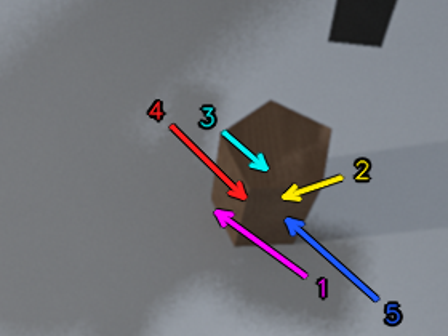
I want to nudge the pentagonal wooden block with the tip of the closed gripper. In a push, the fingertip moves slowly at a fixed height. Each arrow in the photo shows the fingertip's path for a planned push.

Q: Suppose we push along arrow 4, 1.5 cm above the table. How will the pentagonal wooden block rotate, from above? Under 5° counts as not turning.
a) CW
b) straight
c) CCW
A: c
